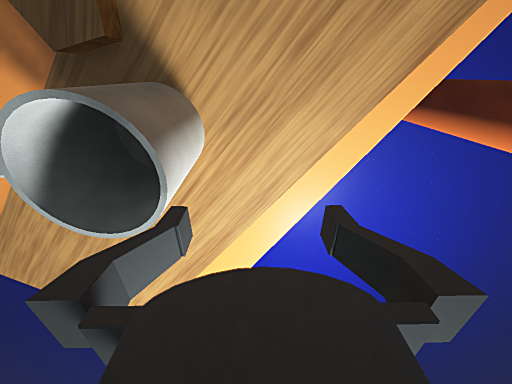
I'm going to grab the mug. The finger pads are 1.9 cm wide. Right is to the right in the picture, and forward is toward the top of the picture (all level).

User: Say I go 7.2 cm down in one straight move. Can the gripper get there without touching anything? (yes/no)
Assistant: no
